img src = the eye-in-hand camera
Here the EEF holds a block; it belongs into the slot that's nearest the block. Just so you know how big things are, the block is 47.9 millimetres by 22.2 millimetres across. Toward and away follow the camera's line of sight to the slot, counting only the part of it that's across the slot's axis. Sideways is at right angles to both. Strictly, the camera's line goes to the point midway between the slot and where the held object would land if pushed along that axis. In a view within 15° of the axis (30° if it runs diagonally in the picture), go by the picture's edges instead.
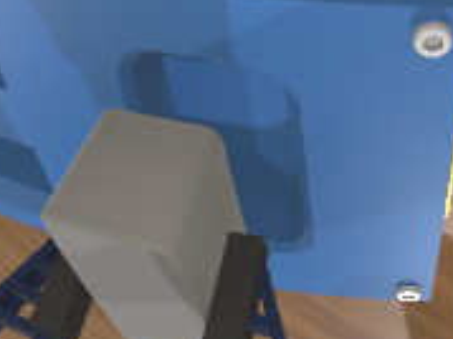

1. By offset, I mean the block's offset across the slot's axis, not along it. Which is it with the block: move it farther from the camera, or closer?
Move it closer to the camera, 4 mm.
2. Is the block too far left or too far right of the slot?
left
